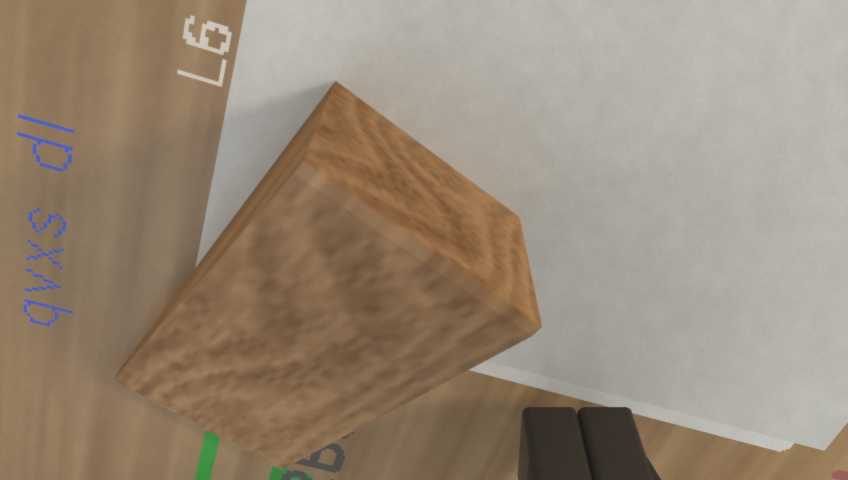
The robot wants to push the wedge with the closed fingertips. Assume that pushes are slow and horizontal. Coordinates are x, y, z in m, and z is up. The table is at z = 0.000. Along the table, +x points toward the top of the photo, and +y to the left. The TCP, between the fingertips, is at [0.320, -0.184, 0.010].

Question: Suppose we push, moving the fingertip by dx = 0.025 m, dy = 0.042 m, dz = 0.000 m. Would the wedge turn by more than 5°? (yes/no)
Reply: yes

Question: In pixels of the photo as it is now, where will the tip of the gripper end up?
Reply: [349, 338]

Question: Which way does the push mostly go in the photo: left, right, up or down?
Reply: left

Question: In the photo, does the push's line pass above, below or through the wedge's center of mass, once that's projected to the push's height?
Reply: Below it

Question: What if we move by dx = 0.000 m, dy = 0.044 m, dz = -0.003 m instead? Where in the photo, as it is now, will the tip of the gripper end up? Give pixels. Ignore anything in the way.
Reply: [344, 429]
